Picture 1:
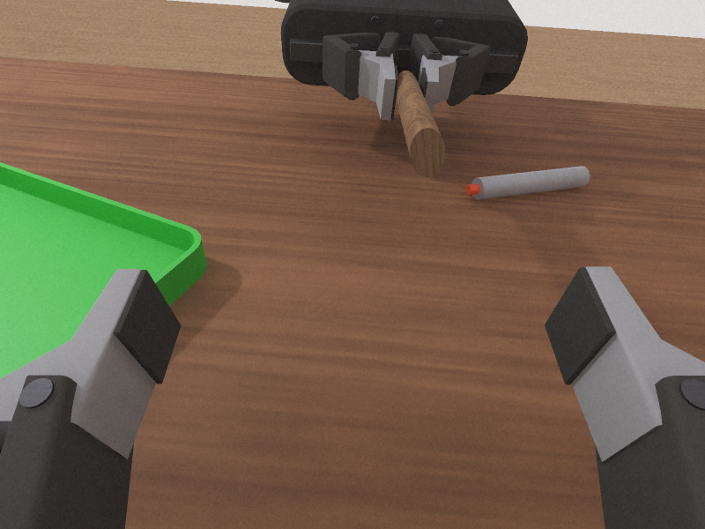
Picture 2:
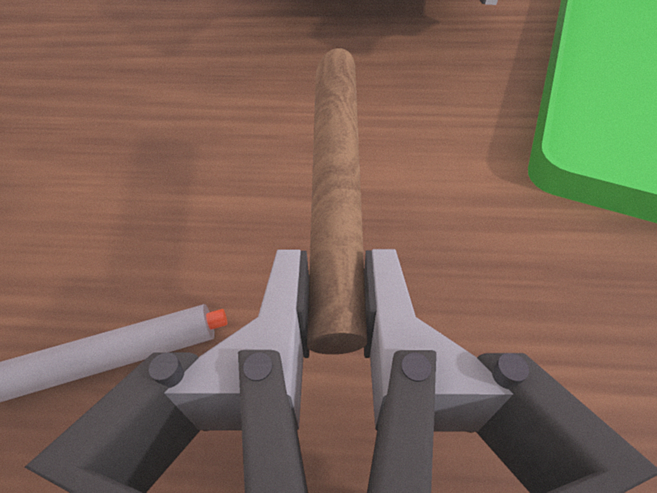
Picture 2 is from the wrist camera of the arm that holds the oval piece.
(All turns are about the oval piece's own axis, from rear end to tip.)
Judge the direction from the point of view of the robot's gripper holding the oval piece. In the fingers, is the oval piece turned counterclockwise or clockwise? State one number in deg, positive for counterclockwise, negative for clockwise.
-13.0
